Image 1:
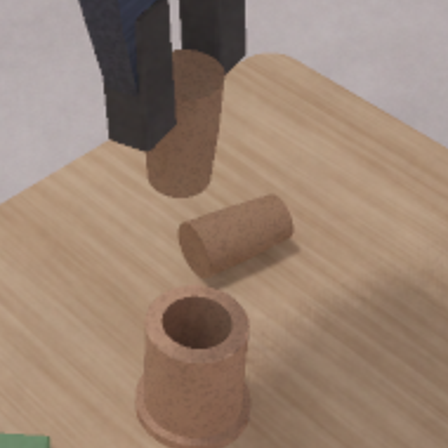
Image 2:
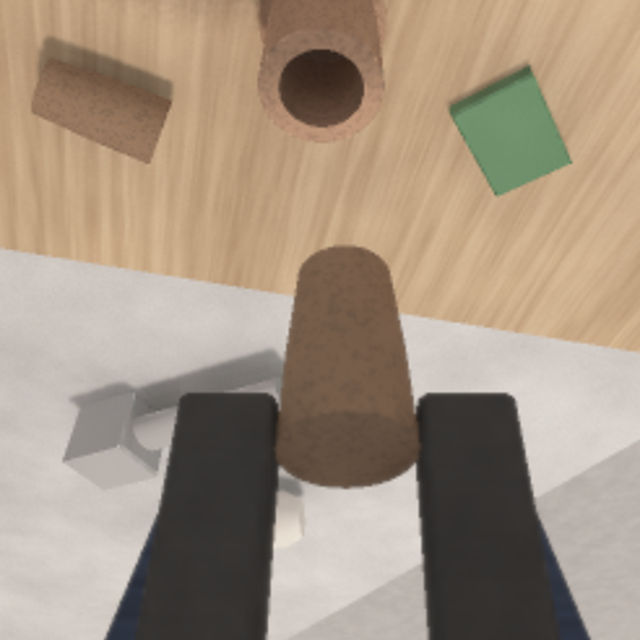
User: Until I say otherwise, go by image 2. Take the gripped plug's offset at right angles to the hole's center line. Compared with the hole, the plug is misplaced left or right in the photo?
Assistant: Right

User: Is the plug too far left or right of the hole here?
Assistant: right

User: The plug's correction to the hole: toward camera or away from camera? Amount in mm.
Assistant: Toward camera, 4 mm.

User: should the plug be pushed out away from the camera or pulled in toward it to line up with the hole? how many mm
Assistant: pulled in toward the camera, 4 mm

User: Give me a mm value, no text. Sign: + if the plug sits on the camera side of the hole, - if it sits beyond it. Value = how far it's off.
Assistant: -4
